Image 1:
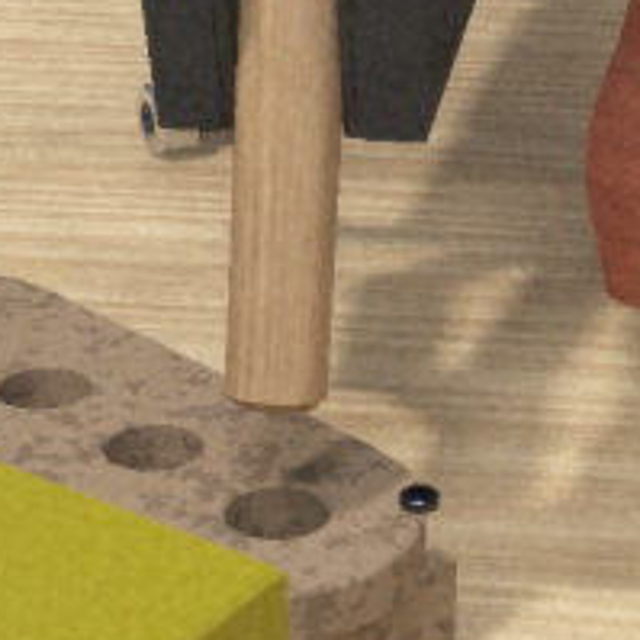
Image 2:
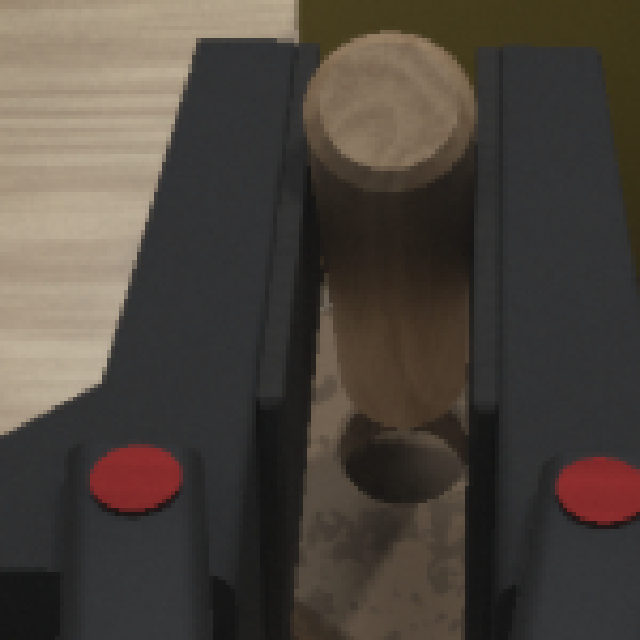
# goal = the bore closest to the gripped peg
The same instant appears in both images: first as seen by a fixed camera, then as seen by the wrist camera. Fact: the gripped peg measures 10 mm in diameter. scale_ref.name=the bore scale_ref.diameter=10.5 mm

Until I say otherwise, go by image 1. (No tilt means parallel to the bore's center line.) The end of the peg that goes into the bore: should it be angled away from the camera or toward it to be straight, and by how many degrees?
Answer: Away from the camera, 17°
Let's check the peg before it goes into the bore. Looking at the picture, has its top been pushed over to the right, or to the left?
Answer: Right
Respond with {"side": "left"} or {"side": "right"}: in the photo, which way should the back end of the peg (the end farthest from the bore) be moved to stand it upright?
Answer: {"side": "left"}
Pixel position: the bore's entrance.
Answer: (277, 509)
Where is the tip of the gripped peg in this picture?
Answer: (275, 404)
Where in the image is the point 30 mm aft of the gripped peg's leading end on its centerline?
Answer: (290, 87)
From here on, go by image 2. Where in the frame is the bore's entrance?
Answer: (404, 446)
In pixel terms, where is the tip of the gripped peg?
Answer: (404, 368)
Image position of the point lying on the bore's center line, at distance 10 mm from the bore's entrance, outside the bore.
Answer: (404, 378)
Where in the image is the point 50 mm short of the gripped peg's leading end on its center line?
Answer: (390, 135)
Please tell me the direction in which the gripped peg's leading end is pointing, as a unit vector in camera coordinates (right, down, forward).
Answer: [0.00, 0.39, 0.92]
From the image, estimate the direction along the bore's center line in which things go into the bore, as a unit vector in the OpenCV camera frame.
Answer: [-0.02, 0.64, 0.77]
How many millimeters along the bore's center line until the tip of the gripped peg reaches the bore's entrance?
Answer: 11.8 mm
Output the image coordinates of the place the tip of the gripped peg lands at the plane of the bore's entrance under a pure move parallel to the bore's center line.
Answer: (404, 448)
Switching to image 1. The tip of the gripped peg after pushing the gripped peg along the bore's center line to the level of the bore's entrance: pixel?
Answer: (277, 508)
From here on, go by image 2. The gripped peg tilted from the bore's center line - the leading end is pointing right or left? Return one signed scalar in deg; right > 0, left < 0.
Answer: 1
